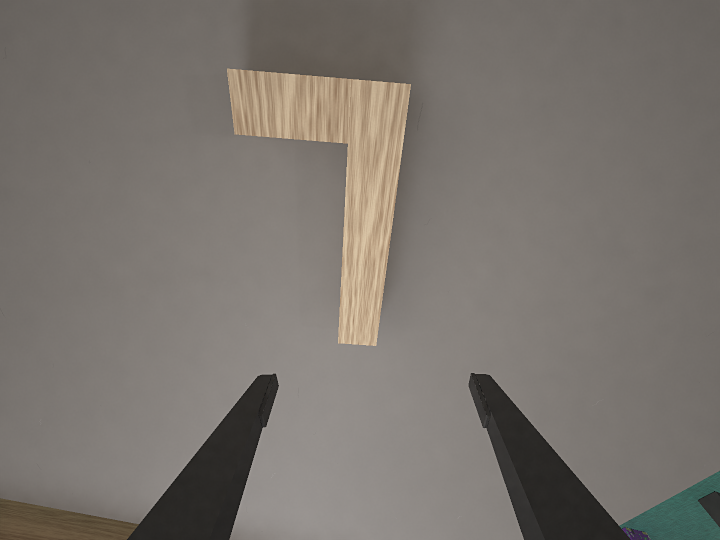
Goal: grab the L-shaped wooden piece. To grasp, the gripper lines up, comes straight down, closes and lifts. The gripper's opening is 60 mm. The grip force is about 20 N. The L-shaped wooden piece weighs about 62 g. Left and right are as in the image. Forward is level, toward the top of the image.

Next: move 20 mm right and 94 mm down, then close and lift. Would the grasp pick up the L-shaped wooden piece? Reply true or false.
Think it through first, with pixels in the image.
Open fingertips: (353, 251) and (456, 250)
Their height above the table: 6 mm
Way in: a finger hits the L-shaped wooden piece at (350, 269).
Answer: false
